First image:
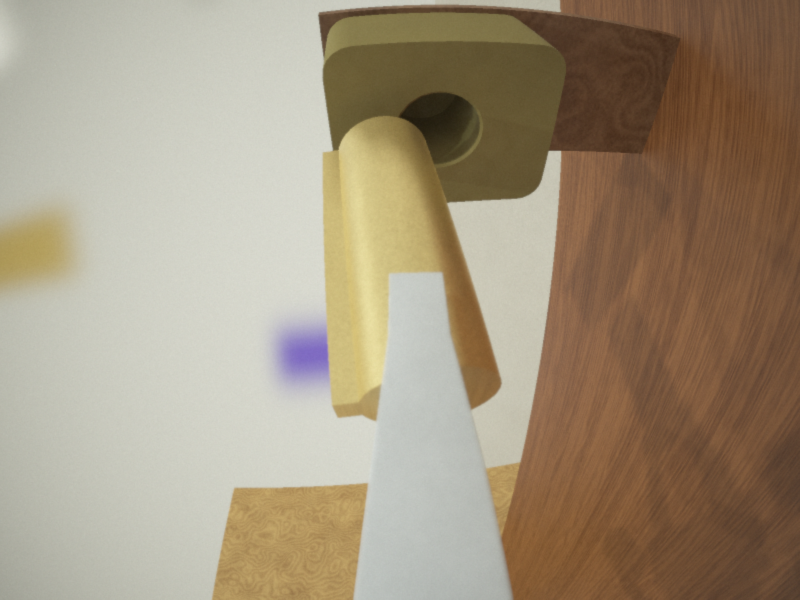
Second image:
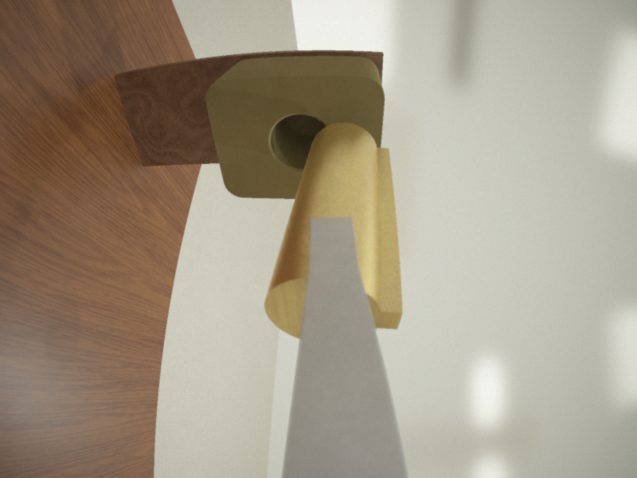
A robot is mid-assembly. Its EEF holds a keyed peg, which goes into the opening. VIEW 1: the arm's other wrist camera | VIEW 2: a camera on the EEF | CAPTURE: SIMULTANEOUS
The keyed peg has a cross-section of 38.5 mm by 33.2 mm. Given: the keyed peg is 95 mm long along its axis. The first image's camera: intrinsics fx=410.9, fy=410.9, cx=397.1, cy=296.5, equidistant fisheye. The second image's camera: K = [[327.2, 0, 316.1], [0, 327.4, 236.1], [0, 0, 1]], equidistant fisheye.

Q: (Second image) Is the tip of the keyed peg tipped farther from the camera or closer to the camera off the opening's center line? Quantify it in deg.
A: 1 degree farther

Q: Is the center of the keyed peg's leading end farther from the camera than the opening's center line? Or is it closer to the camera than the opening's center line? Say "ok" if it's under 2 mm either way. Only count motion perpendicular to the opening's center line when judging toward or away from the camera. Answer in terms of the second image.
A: closer

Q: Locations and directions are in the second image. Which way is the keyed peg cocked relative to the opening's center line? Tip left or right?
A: right
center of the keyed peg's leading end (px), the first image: (382, 154)
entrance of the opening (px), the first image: (439, 131)
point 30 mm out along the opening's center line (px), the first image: (455, 174)
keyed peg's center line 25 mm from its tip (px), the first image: (391, 197)
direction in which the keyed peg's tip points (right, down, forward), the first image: [-0.14, -0.80, 0.58]
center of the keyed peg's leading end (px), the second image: (344, 153)
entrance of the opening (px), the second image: (301, 143)
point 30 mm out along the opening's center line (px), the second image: (292, 174)
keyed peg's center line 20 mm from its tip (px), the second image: (341, 173)
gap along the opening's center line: 11.9 mm
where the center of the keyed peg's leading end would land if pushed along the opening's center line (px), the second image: (344, 142)
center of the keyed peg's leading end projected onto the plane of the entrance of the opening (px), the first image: (380, 138)

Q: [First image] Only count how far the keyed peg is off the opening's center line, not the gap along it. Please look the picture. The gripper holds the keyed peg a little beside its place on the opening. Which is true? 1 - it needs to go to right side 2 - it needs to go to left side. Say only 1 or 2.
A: 1

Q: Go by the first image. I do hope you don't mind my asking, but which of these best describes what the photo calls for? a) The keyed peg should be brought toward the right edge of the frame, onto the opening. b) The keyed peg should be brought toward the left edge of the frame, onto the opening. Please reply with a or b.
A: a
